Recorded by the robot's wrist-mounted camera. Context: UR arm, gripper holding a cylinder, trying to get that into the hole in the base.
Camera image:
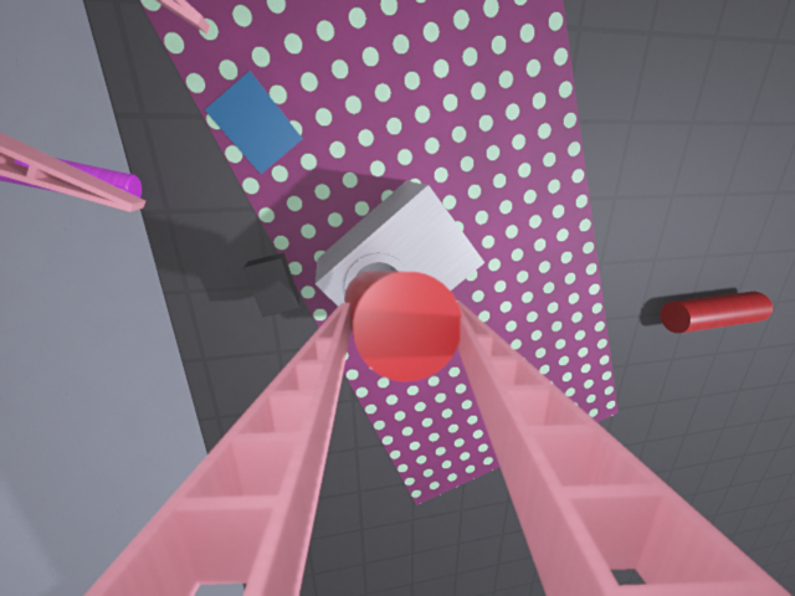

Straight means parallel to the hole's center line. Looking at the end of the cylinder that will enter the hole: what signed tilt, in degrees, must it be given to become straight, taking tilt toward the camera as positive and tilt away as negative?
16°
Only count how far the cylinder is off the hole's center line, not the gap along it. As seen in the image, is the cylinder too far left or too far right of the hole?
Too far left
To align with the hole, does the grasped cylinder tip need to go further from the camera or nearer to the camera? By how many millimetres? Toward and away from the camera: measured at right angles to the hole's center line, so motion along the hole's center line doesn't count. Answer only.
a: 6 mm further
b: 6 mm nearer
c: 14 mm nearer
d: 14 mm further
a
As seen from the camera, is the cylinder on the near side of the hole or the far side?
near
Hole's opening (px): (378, 286)
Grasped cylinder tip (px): (373, 299)
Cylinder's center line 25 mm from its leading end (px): (378, 303)
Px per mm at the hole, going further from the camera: 1.5
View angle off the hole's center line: 21°
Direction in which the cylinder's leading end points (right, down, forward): [-0.18, -0.08, 0.98]
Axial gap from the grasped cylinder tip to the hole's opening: 30 mm
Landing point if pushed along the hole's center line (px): (367, 281)
